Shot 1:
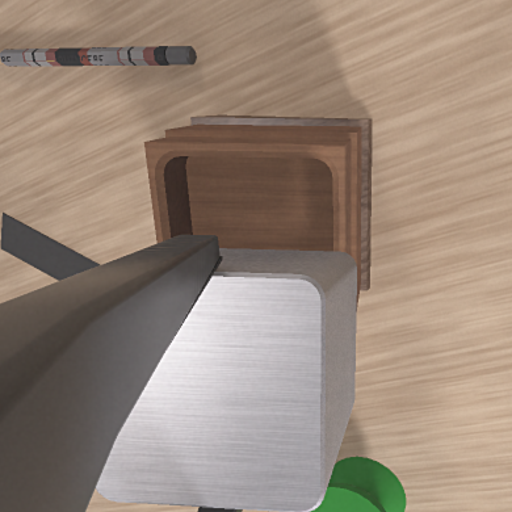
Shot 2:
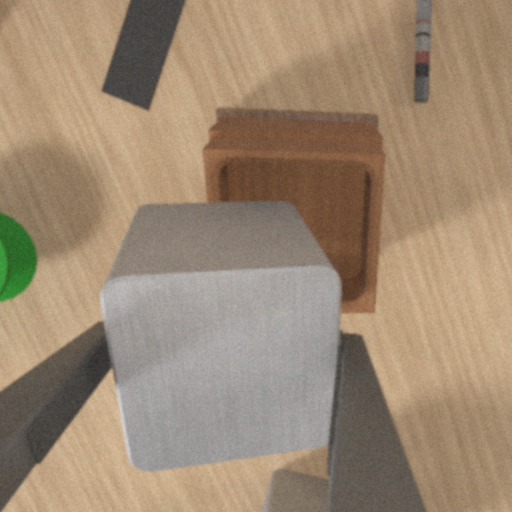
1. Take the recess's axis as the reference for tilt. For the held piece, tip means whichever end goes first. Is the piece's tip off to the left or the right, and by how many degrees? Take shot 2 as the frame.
The left, 9°

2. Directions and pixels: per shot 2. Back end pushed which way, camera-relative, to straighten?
Away from the camera.

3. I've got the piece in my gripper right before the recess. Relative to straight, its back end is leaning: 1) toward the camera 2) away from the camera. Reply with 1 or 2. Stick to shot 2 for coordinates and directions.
1

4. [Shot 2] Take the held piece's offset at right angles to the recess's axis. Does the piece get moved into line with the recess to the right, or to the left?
right

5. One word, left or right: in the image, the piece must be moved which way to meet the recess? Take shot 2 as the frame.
right

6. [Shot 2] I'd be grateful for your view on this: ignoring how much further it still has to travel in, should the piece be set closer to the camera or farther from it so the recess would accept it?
closer

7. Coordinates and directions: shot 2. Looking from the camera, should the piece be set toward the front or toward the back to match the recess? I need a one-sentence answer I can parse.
It should be set toward the front.
